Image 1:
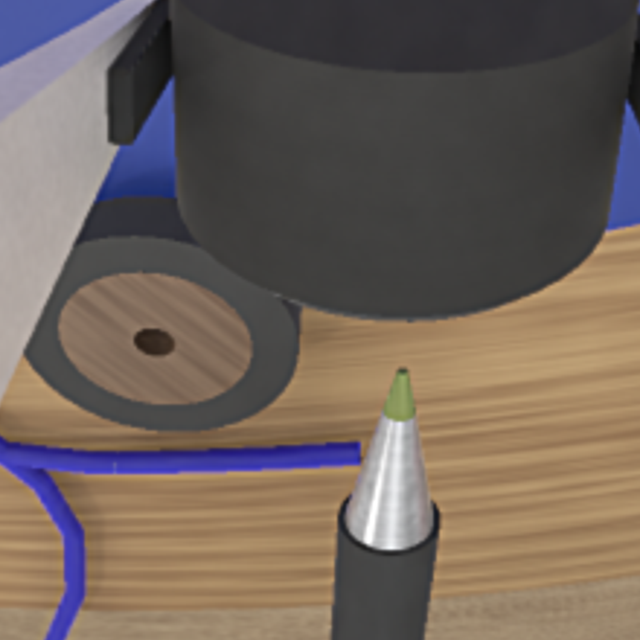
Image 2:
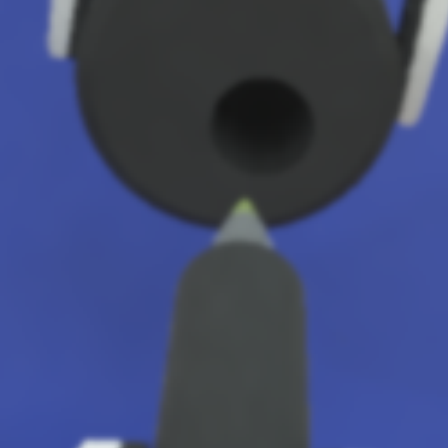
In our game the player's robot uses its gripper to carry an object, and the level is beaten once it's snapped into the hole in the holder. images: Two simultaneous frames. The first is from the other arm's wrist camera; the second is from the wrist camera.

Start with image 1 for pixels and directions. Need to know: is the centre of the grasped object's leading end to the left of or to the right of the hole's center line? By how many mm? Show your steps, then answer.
Leading end at [402, 370], hole at [434, 182]
Gap along the axis ≈ 25.0 mm
Pushed straight in, it lands at [417, 177]
Its miss has a component of 17.3 px to the left
Scale that way ≈ 10.17 px/mm
Offset = 17.3 / 10.17 = 1.7 mm
=> Left, 1.7 mm

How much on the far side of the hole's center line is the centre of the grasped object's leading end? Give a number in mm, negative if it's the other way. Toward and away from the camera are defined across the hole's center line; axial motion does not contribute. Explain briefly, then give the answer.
Image 1: leading end at [402, 370], hole at [434, 182]
Image 2: leading end at [244, 206], hole at [262, 127]
Let g be the gap along the axis, d the offset away from image 1's camera, and s the offset to the right in image 1
s ≈ -1.7 mm
In image 1 it looks 20.9 mm out along the axis: 0.85 g - 0.52 d = 20.9
In image 2 it looks 8.6 mm out along the axis: 0.33 g + 0.93 d + 0.15 s = 8.6
Solving: g = 25.0 mm, d = 0.7 mm
=> 0.7

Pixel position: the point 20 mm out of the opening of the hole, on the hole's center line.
[421, 341]

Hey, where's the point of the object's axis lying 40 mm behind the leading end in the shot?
[381, 599]

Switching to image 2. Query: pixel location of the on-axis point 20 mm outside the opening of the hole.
[261, 185]

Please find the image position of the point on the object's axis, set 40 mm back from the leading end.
[236, 382]

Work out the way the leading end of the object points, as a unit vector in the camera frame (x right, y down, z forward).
[0.14, -0.46, 0.88]

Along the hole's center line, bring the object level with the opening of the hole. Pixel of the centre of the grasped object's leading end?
[247, 130]

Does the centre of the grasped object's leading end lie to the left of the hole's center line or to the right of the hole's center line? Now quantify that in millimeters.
Left, 1.8 mm

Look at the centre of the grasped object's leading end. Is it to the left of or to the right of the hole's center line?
Left

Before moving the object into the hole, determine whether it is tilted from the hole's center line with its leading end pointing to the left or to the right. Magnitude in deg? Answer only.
0 degrees
